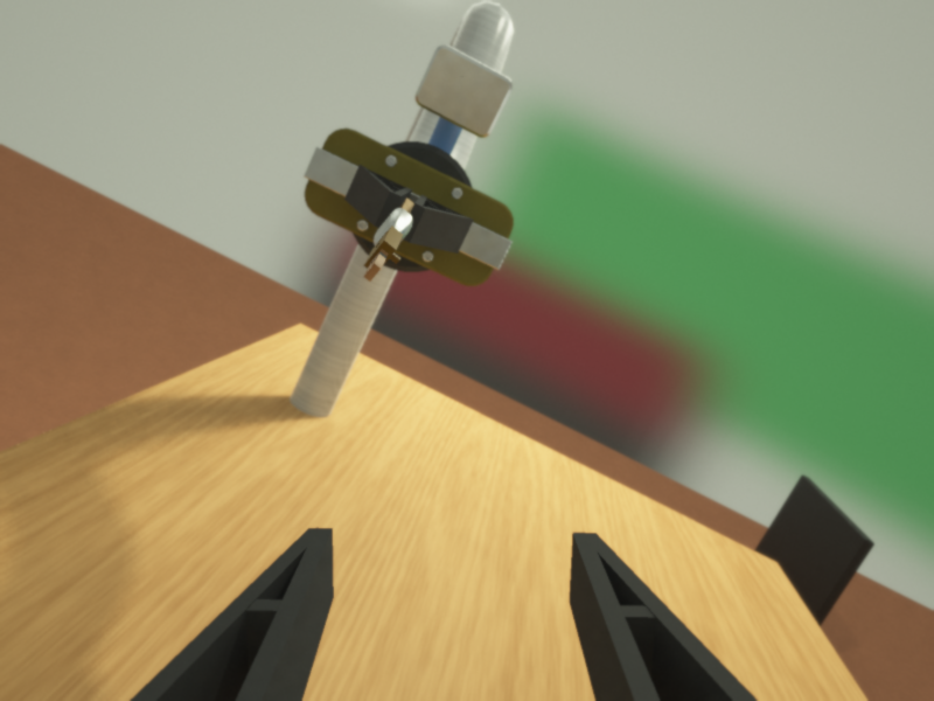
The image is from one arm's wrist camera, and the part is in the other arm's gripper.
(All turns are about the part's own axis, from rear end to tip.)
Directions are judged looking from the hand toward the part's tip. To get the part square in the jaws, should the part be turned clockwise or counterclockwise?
clockwise

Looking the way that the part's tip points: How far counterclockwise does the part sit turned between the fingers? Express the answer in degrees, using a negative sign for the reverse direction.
14

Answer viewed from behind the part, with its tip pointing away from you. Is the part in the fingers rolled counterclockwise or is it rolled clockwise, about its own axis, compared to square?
counterclockwise

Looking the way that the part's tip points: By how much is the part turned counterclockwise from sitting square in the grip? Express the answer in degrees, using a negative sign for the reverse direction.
14
